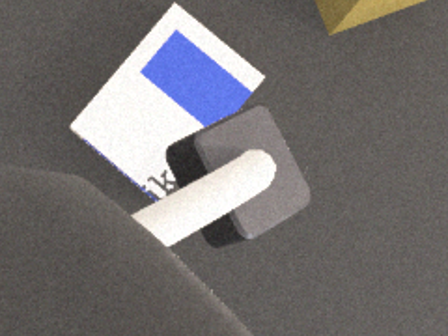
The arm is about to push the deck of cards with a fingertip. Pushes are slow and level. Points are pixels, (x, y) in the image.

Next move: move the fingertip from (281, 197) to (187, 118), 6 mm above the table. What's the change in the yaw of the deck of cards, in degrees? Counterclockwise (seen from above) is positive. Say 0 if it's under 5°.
0
